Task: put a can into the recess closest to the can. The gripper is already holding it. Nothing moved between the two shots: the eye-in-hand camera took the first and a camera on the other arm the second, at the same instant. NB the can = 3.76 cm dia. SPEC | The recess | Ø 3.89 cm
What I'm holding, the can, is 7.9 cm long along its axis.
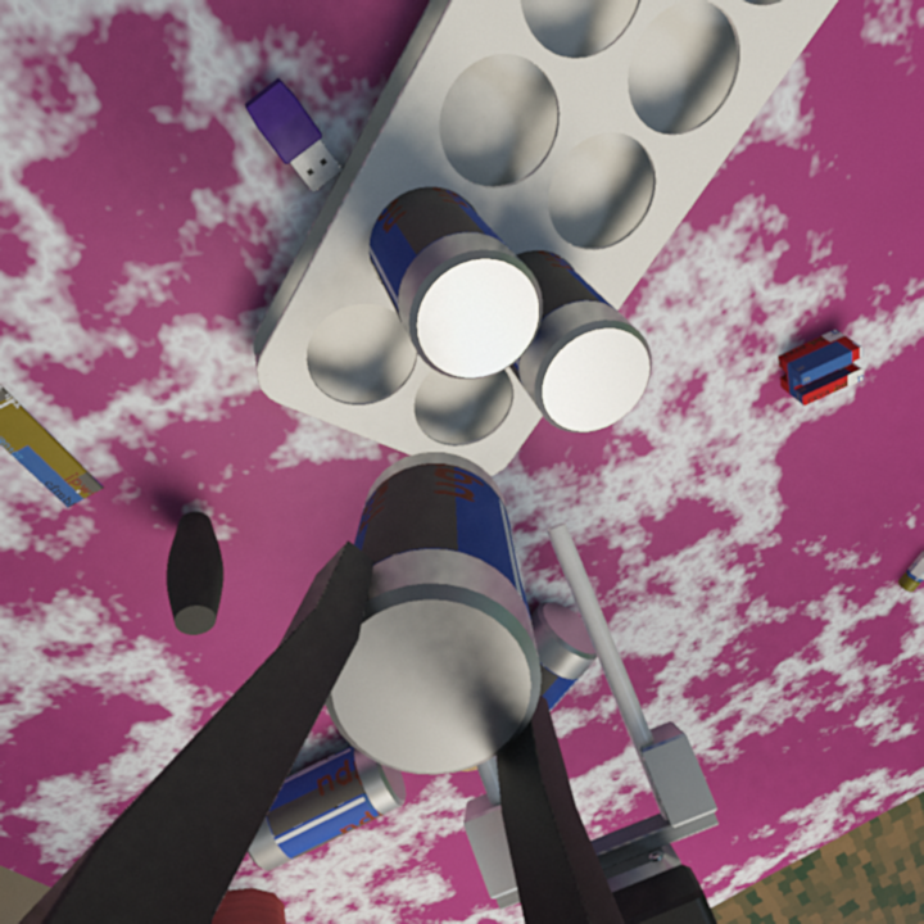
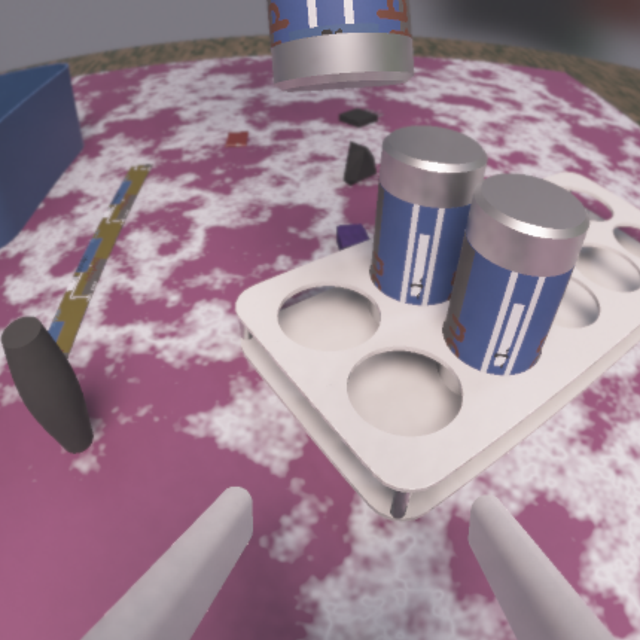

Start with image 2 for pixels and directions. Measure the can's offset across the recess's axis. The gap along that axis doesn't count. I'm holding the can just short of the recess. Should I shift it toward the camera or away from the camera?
I should shift it away from the camera.
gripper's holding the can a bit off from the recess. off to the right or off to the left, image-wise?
to the right
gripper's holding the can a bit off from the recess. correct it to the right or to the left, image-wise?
to the left
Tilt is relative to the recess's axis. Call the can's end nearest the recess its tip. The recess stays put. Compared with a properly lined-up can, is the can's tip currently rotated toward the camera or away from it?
The tip is rotated 21° toward the camera.
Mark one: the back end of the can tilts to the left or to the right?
left
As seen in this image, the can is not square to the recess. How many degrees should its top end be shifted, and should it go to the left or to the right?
7 degrees, to the right
